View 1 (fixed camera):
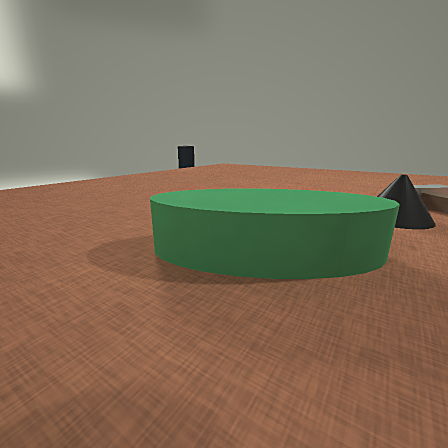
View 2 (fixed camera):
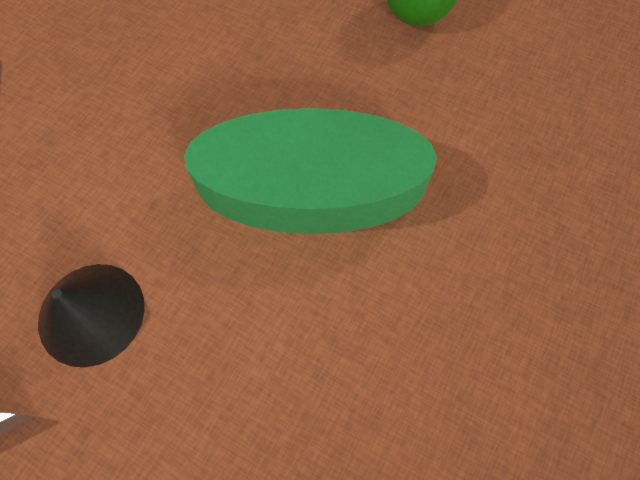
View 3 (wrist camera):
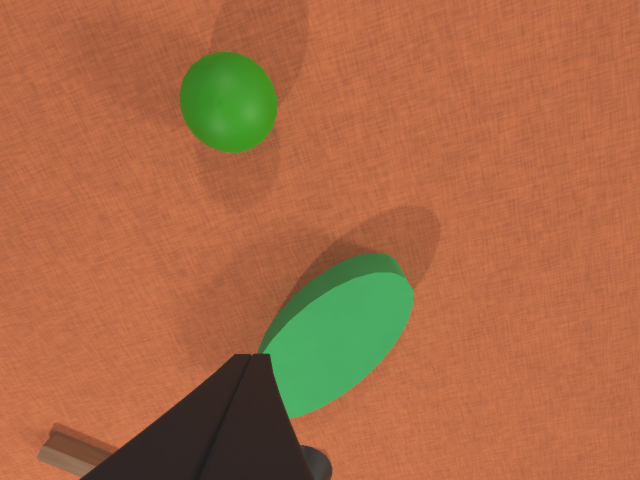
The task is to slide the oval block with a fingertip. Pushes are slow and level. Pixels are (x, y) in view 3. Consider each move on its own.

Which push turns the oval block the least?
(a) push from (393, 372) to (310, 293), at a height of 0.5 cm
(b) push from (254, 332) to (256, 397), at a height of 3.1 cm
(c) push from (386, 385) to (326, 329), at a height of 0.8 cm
(c)

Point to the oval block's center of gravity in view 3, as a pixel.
(326, 336)
